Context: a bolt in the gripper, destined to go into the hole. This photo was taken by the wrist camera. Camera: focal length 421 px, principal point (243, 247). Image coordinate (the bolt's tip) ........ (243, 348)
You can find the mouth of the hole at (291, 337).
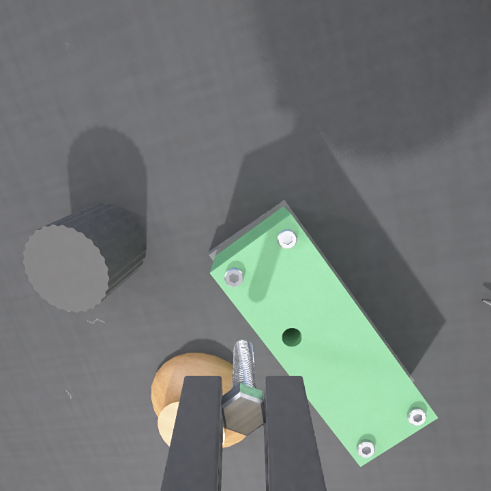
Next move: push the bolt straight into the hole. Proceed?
Not yet. Move the bolt 15.4 mm right and 2.9 mm away from the camera. Then slide it straight in.
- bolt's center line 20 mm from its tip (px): (243, 381)
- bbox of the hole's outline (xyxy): [281, 327, 301, 346]
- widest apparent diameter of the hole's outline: 20 px
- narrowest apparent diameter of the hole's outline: 19 px
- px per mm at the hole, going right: 3.1
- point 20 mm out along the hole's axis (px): (299, 365)
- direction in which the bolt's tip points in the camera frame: [0.00, -0.19, 0.98]
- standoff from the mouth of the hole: 9.9 mm
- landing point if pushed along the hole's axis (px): (243, 335)
